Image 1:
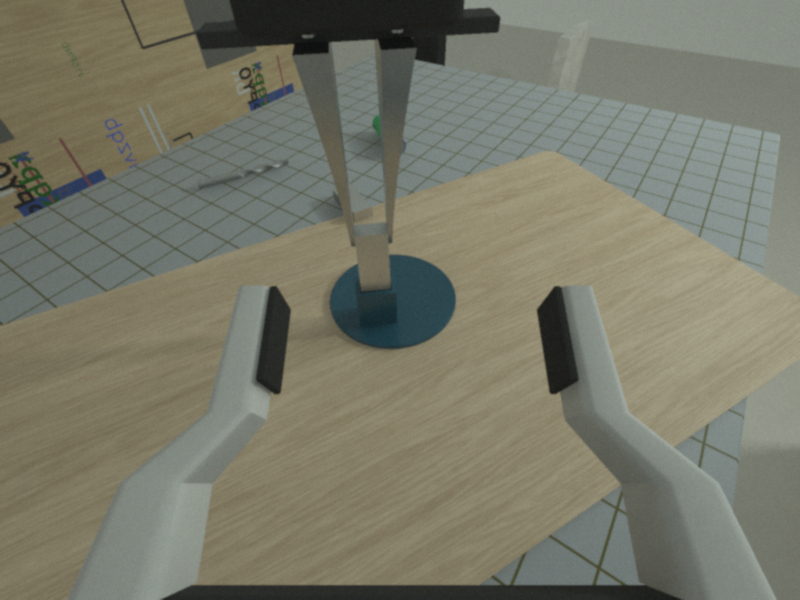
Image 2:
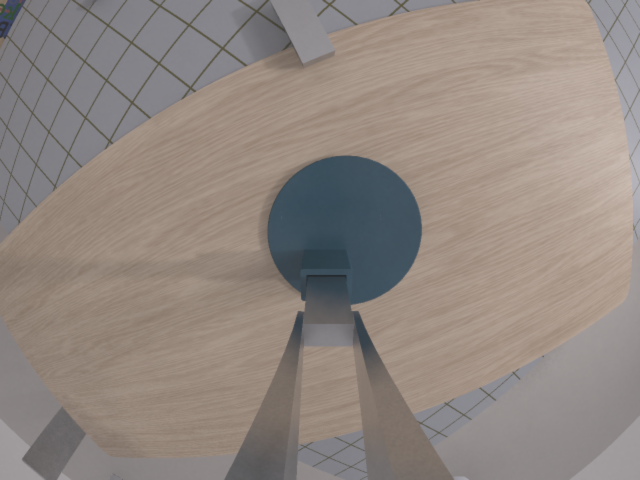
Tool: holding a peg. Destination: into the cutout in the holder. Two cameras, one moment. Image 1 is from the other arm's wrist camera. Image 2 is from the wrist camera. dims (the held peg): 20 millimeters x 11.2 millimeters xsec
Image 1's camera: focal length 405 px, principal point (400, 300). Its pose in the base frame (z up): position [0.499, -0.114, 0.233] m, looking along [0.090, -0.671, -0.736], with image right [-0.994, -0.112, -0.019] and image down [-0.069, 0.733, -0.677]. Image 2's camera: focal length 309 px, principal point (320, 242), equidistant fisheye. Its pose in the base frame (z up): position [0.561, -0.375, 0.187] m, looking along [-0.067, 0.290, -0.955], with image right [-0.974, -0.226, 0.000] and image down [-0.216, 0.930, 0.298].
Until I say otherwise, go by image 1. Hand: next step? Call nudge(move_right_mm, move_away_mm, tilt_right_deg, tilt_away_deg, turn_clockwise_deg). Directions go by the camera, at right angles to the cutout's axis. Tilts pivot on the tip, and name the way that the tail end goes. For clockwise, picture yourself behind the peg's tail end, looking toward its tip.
nudge(0.0, 0.1, 0, 0, 0)

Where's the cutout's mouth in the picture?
(375, 284)

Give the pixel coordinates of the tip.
(375, 284)

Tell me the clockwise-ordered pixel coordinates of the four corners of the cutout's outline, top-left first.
(359, 279), (390, 276), (391, 289), (360, 292)

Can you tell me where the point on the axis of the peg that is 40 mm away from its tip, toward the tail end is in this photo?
(371, 238)

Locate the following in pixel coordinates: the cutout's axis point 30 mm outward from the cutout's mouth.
(372, 251)

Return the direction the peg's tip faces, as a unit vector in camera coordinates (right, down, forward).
[0.02, 0.68, 0.74]

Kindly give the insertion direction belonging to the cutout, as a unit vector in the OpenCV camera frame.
[0.02, 0.68, 0.74]

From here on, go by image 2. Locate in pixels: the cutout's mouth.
(326, 285)

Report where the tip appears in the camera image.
(326, 285)

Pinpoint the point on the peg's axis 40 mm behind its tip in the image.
(328, 326)

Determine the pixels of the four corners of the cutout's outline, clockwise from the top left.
(306, 274), (346, 274), (345, 295), (306, 295)

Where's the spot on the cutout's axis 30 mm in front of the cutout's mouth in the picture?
(327, 313)

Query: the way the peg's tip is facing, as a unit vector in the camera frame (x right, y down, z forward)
[0.00, -0.30, 0.95]

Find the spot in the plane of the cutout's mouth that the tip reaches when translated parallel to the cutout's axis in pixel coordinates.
(326, 285)

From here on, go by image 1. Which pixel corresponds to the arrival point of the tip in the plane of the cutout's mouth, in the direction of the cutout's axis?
(375, 284)
